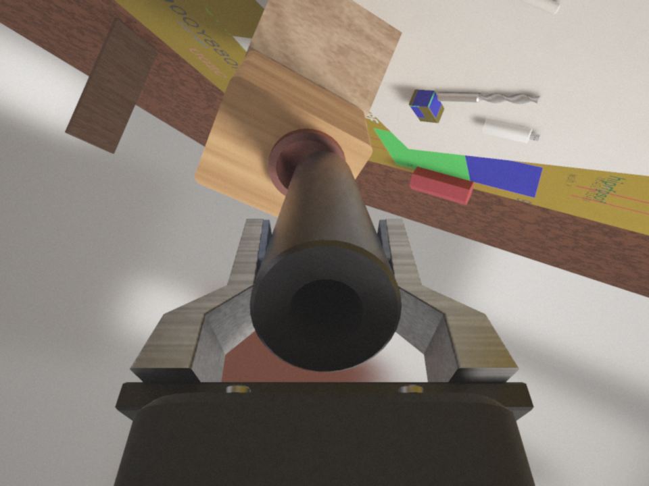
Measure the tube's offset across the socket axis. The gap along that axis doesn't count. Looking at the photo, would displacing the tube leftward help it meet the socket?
Yes

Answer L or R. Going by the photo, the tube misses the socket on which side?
R

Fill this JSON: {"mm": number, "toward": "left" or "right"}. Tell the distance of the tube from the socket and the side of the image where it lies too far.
{"mm": 9, "toward": "right"}

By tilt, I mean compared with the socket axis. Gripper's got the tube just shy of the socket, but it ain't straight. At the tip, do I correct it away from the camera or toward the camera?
Toward

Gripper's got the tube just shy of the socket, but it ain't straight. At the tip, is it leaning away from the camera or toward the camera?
Away

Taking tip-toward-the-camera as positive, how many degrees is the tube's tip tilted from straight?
-18 degrees

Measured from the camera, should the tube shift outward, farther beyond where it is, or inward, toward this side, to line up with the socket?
Inward

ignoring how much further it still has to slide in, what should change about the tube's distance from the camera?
make it closer
